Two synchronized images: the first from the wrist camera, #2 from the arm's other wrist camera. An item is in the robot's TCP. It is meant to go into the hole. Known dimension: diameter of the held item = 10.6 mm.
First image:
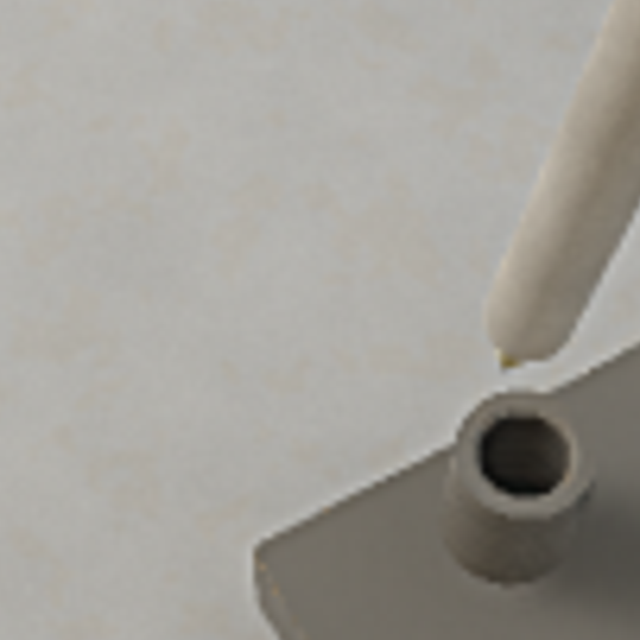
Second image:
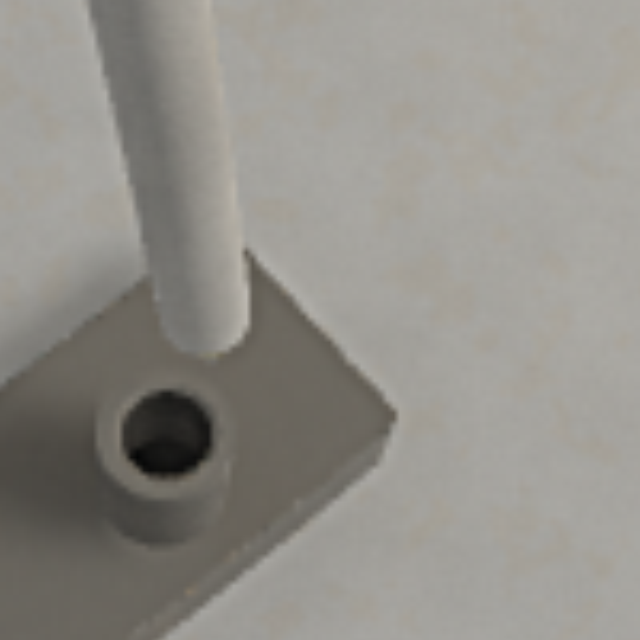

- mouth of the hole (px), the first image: (525, 452)
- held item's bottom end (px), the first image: (504, 366)
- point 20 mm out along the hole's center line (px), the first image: (542, 386)
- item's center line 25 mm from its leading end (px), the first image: (548, 275)
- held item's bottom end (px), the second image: (212, 356)
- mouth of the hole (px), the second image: (166, 432)
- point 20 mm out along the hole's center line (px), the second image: (169, 383)
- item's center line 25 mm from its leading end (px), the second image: (198, 273)
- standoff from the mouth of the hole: 26.0 mm
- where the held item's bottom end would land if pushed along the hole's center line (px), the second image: (205, 423)
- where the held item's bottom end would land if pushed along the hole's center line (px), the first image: (485, 455)

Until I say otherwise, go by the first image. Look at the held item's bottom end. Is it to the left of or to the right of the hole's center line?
left

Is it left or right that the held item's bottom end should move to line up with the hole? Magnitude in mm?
right, 5.0 mm

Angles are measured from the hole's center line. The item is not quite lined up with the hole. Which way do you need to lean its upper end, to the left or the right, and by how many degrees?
To the left, 6°

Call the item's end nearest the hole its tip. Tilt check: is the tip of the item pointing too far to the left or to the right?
left

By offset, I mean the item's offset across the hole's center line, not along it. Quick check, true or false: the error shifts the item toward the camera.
True

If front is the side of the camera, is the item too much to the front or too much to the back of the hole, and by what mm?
Too much to the front, 1.7 mm.
